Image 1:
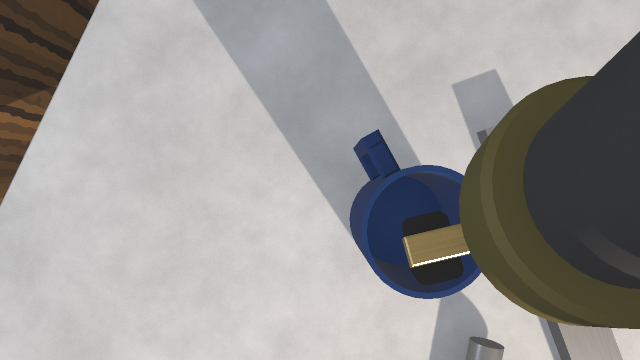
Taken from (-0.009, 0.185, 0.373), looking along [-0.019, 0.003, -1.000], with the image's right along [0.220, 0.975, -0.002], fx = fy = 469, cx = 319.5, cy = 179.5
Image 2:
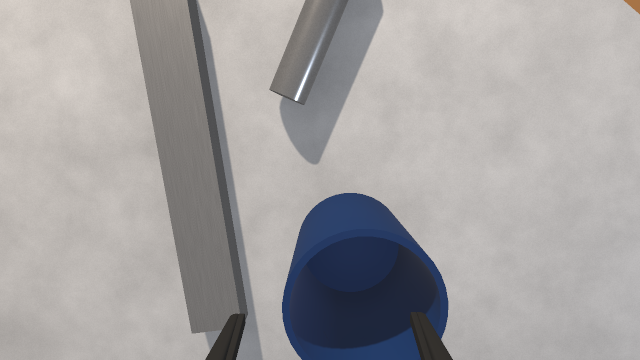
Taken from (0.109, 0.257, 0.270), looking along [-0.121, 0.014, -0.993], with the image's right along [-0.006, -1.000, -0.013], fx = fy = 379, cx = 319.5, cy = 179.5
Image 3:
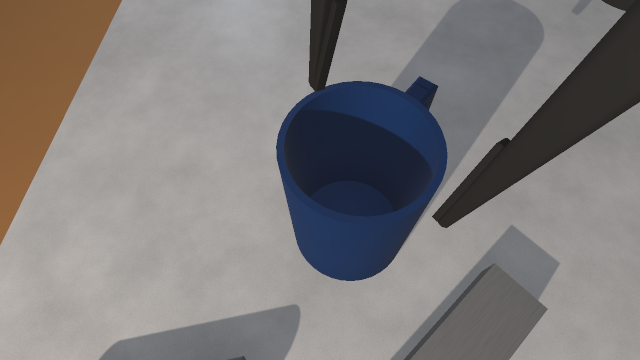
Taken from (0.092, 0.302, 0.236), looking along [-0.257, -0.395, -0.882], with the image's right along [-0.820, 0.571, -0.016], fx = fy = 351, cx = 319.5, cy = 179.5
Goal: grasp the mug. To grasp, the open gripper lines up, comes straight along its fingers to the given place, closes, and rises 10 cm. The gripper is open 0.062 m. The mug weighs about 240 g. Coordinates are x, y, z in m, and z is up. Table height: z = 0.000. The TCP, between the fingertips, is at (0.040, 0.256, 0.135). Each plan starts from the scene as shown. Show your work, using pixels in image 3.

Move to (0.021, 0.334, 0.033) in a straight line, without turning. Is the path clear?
Path of the gripper's tip: (372, 146) to (472, 335)
Height above the table: 0.135 m to 0.033 m
After 0.079 m, a finger hits the mug at (428, 187).
Answer: No.

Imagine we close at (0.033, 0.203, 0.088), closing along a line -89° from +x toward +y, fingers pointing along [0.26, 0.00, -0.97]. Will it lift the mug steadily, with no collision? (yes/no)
Open fingertips: (279, 83) and (346, 160)
Their height above the table: 0.088 m
Way in: clear.
The fingers overlap it by 0.017 m from their tips.
Width at the pads: 0.003 m
Once gripped, the pads press on it head-on.
Weight: about 240 g
Center of mass: (358, 192)
The pads can hold that.
Answer: yes

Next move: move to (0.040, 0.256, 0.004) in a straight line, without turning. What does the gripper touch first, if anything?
Path of the gripper's tip: (372, 146) to (349, 254)
Height above the table: 0.135 m to 0.004 m
After 0.108 m, a finger hits the mug at (352, 86).
Answer: The mug
